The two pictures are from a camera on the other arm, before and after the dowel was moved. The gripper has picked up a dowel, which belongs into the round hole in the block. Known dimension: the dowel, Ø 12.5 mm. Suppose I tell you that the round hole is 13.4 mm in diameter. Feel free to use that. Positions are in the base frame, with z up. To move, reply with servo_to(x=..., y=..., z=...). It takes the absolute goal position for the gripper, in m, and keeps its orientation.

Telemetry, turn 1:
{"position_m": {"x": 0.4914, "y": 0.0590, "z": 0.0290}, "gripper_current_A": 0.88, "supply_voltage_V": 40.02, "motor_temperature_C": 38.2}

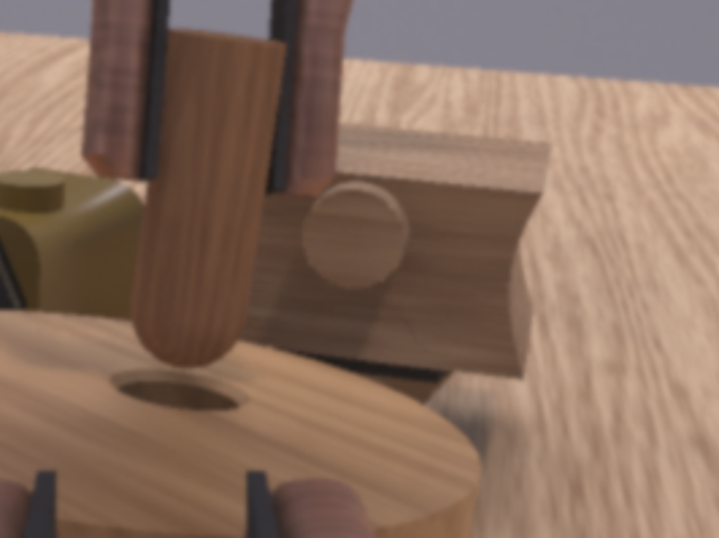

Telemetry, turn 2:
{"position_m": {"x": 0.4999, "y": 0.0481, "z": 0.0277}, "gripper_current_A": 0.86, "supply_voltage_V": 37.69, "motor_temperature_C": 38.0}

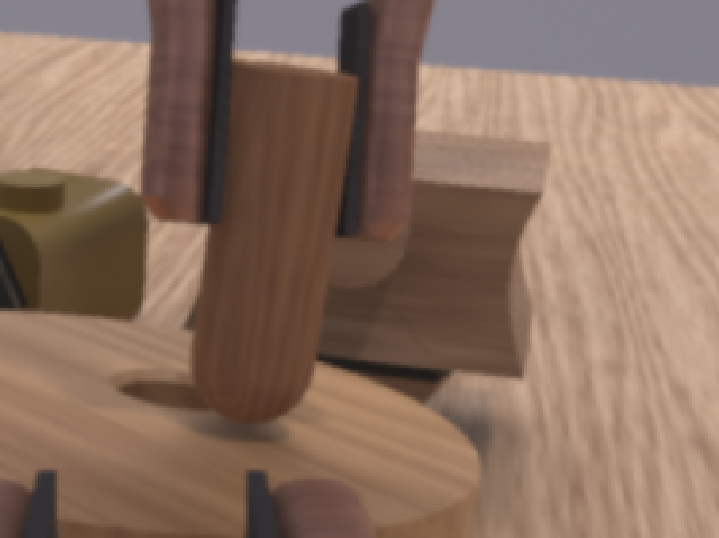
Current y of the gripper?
0.0481
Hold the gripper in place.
servo_to(x=0.4999, y=0.0481, z=0.0277)
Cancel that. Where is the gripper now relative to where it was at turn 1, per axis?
{"x": 0.0085, "y": -0.0109, "z": -0.0013}
